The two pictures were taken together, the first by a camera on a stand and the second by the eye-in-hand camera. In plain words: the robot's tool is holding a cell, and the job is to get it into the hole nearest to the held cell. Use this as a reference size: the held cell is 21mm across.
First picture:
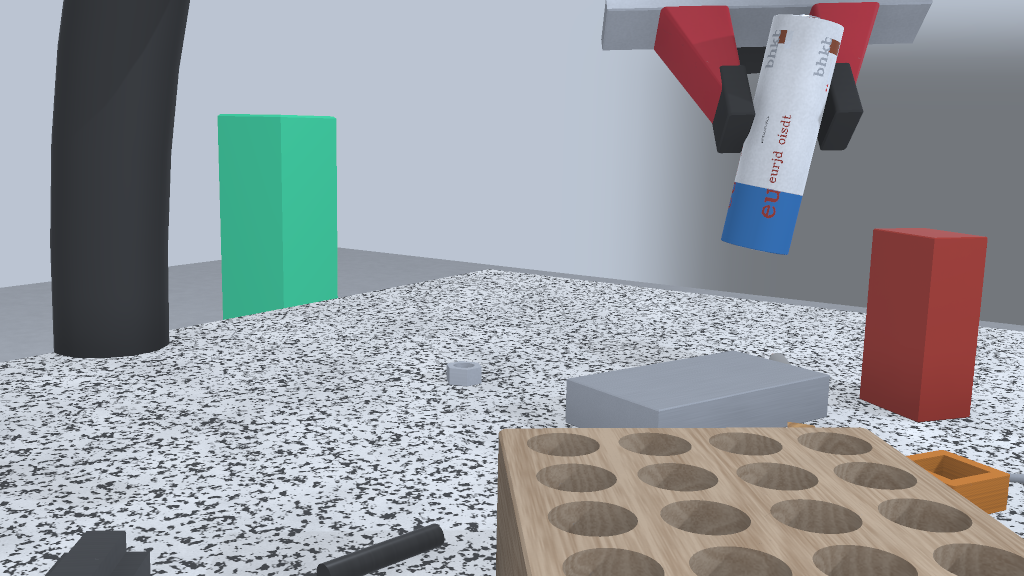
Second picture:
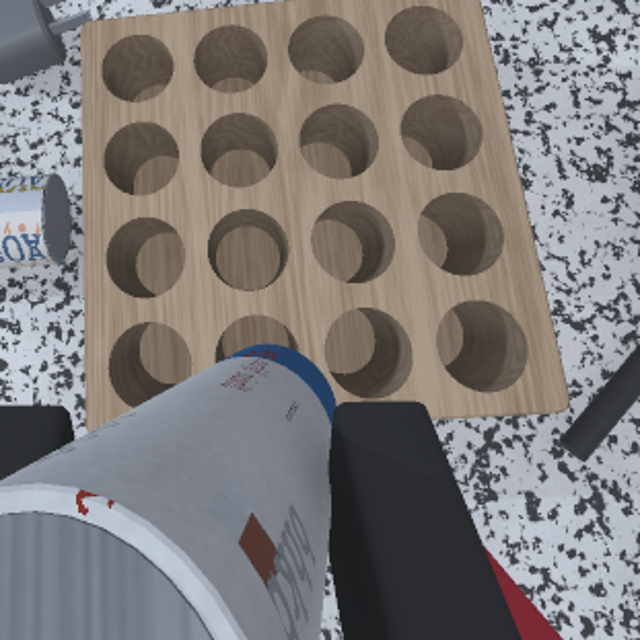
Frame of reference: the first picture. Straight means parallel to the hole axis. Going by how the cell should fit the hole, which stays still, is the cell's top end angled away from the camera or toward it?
The top end is angled 2.6 degrees away from the camera.

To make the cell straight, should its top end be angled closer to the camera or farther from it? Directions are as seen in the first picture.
It should be angled closer to the camera.

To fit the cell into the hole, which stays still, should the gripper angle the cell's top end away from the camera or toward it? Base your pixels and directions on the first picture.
Angle the top end 2.6 degrees toward the camera.

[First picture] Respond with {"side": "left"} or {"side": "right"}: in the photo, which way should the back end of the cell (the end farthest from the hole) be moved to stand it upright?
{"side": "left"}

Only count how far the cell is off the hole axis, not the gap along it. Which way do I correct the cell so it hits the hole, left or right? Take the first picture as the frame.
right

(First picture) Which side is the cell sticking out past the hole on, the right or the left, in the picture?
left
